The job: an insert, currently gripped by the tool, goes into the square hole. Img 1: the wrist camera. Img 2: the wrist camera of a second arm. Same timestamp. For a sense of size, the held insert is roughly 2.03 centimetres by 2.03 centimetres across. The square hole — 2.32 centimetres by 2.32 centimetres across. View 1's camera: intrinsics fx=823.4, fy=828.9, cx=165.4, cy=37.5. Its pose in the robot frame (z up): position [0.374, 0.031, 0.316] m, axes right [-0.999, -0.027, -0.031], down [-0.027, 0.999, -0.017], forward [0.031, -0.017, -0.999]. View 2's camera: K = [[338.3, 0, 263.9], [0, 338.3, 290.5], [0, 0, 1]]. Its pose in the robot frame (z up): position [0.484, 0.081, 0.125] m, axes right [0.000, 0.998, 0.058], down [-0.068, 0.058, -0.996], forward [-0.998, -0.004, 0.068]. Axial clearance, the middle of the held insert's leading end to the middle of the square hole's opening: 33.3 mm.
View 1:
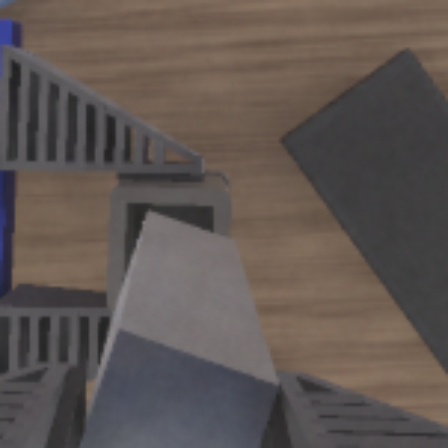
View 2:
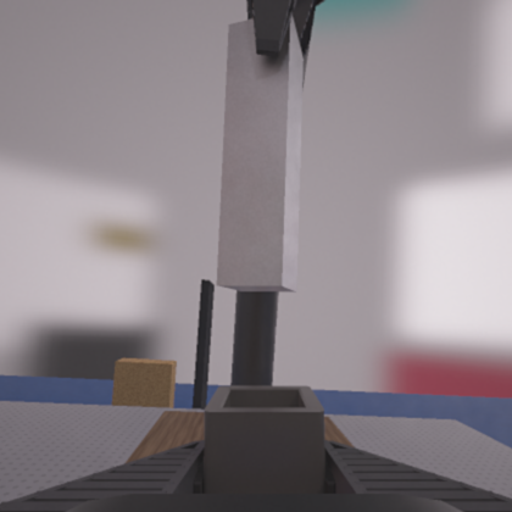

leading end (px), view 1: (176, 269)
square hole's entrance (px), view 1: (168, 249)
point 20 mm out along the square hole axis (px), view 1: (166, 265)
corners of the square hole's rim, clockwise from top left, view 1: (126, 203), (214, 206), (212, 297), (123, 293)
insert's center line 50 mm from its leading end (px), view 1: (174, 344)
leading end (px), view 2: (259, 288)
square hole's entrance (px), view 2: (264, 396)
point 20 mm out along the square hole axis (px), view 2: (264, 331)
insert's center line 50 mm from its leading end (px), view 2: (264, 138)
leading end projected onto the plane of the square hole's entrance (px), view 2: (258, 394)
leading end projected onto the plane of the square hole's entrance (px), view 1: (179, 243)
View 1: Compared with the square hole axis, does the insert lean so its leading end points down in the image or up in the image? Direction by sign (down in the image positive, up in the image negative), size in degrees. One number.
-2
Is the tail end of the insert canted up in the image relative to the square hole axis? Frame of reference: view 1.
no
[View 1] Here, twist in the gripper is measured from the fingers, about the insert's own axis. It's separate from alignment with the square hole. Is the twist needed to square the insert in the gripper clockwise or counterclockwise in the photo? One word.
counterclockwise
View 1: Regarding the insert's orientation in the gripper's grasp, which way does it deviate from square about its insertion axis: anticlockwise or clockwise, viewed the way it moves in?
Clockwise
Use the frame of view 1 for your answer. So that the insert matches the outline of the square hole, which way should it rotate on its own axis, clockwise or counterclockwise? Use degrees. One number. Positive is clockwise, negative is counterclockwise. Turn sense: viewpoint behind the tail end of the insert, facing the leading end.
-17
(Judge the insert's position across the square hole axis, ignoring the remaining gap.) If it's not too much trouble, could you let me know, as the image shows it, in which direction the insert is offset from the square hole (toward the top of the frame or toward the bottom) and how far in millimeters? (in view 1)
Toward the top of the frame, 1.6 mm
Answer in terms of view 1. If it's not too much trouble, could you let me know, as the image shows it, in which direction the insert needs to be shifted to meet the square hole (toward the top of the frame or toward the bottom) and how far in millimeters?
Toward the bottom of the frame, 1.6 mm
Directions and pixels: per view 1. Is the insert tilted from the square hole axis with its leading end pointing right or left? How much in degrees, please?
left, 1°
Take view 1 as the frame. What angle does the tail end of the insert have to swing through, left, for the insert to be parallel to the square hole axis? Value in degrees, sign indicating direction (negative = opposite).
1
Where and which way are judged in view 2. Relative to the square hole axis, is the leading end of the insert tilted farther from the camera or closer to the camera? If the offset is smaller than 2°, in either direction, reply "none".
none
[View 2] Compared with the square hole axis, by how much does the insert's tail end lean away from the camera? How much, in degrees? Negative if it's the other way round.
1
